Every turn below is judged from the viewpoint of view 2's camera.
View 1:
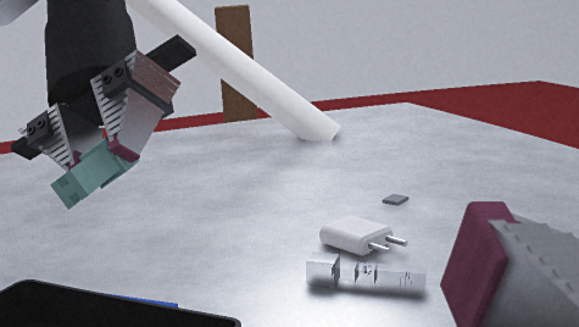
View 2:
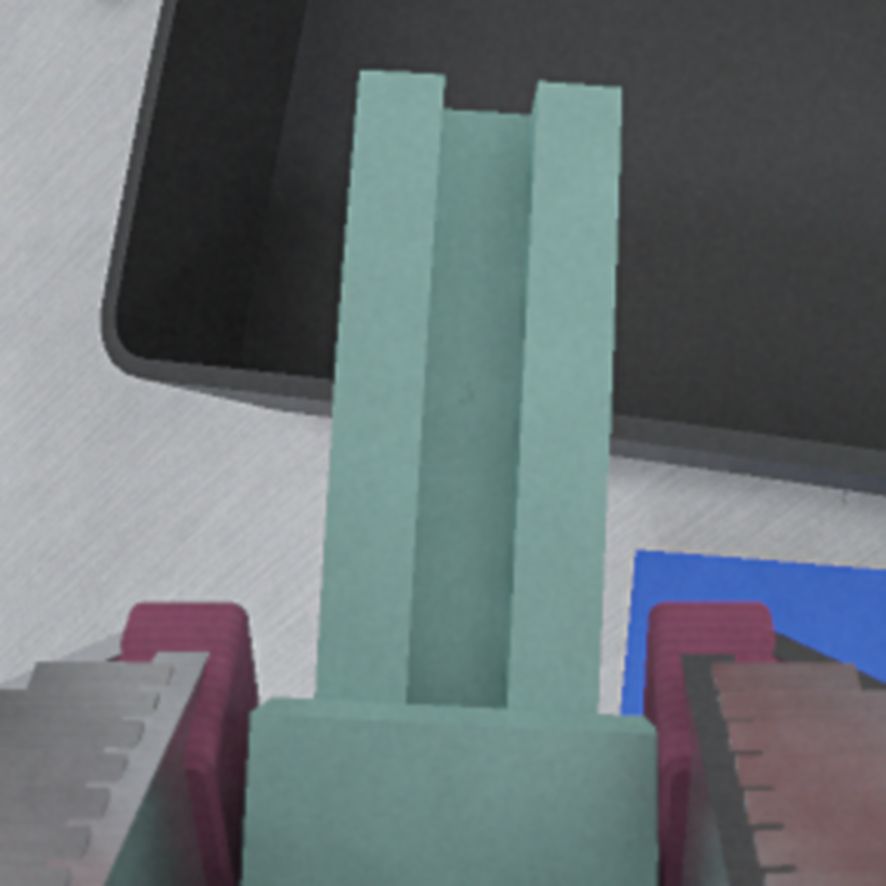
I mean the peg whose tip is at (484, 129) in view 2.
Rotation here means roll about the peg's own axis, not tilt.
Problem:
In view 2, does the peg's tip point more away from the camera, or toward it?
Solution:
away
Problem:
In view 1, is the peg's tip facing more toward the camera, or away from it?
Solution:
toward
